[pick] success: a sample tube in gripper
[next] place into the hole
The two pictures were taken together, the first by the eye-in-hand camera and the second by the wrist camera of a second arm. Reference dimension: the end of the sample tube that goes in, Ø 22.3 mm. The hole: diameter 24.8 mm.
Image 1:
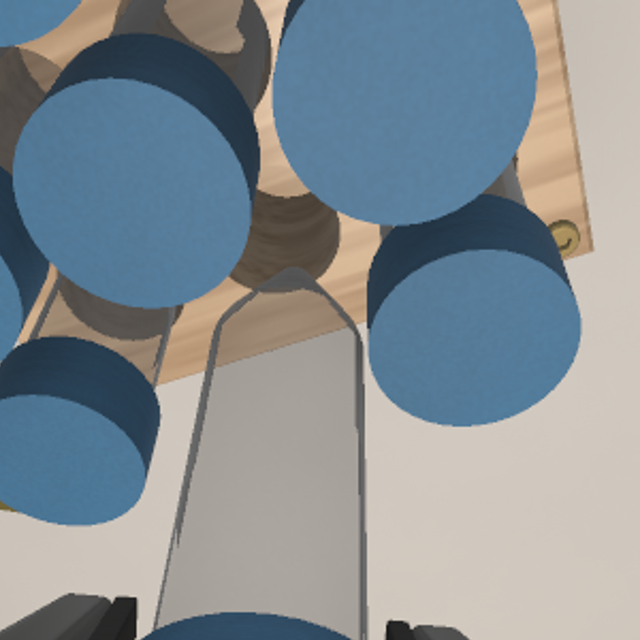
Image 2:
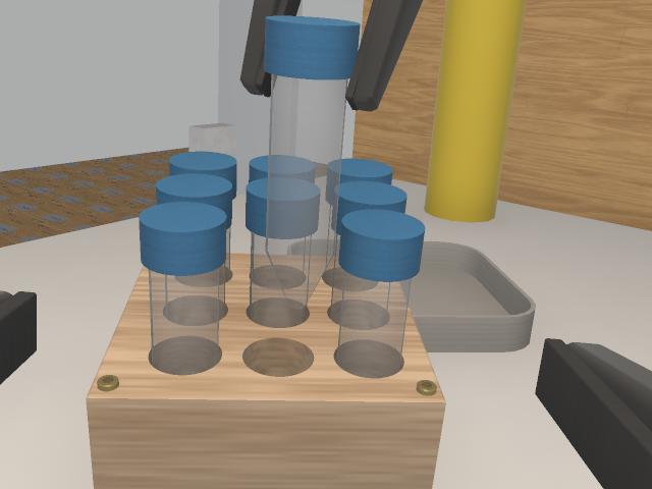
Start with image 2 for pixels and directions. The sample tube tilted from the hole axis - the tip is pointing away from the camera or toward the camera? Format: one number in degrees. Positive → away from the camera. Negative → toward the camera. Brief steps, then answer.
If it were straight, the sample tube would be seen about 62° from end-on
It's seen about 62° from end-on
Its back end leans 62 - 62 = 0°
So: 0
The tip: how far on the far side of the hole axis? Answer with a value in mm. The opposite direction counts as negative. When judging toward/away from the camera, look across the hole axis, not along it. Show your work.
Image 2: tip at (296, 305), hole at (278, 356)
Image 1: tip at (294, 282), hole at (272, 233)
Let g be the gap along the axis, d the offset away from image 2's camera, and s the offset to the right in image 2
s ≈ 5.4 mm
In image 2 it looks 17.0 mm out along the axis: 0.84 g + 0.54 d - 0.01 s = 17.0
In image 1 it looks 6.9 mm out along the axis: 0.47 g - 0.78 d - 0.41 s = 6.9
Solving: g = 20.0 mm, d = 0.4 mm
So: +0.4
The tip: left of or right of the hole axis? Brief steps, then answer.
Tip at (296, 305), hole at (278, 356)
Gap along the axis ≈ 20.0 mm
Pushed straight in, it lands at (293, 356)
Its miss has a component of 15.5 px right
Scale that way ≈ 2.89 px/mm
Offset = 15.5 / 2.89 = 5.4 mm
So: right
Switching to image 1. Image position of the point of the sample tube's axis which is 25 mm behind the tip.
(285, 375)
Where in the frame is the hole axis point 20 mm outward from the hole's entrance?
(264, 292)
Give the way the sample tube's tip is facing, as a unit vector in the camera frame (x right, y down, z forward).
[0.04, -0.73, 0.68]
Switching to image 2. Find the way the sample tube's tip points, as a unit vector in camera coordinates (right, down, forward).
[-0.07, 0.92, 0.39]
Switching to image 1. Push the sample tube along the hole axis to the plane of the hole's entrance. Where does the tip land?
(299, 222)
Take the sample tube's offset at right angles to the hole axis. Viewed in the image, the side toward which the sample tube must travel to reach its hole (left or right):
Left
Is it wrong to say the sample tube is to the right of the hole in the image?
No
